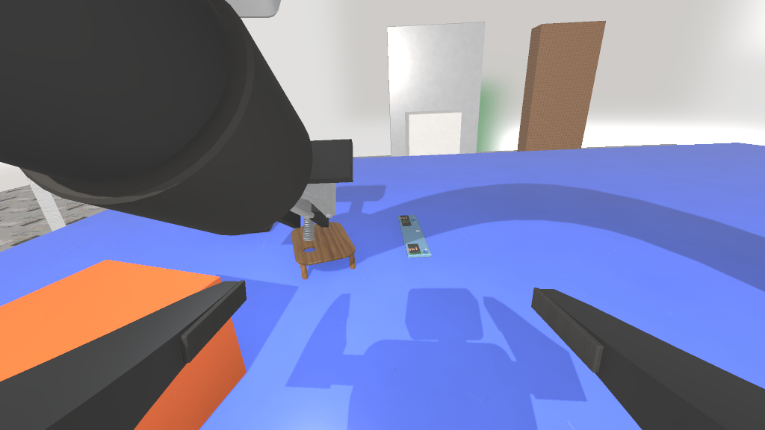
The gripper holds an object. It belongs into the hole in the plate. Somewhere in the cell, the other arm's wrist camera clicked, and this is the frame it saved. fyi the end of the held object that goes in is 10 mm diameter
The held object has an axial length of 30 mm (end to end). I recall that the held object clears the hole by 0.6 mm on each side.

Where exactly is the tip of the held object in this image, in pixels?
(308, 239)

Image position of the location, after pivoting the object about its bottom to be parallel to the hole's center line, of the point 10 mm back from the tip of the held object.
(307, 229)

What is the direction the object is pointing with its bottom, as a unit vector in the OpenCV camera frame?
[-0.08, 0.98, 0.16]

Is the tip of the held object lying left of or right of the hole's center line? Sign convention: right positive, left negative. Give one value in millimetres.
0.2

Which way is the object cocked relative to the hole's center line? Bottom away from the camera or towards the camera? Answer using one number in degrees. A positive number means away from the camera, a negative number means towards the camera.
-10

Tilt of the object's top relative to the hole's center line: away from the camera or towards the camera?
away

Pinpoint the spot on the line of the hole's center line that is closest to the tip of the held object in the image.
(308, 240)

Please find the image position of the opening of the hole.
(309, 249)

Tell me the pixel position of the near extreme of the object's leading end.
(308, 241)

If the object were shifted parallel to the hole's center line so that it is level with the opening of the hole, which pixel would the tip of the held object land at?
(309, 248)

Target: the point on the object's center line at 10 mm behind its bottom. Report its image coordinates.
(308, 228)
